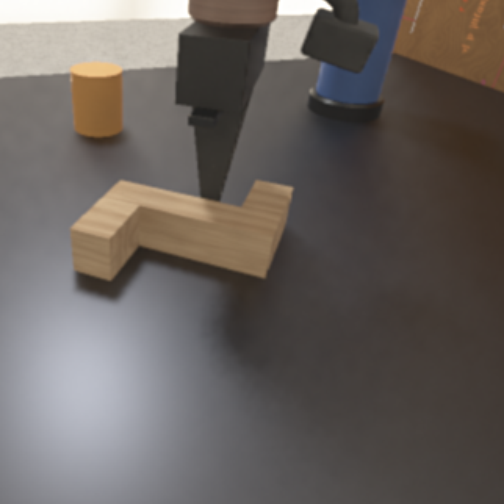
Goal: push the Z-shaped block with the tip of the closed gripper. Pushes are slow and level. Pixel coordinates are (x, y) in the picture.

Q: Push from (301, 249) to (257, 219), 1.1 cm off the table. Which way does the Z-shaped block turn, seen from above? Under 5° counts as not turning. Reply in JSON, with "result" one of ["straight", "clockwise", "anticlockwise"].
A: {"result": "anticlockwise"}
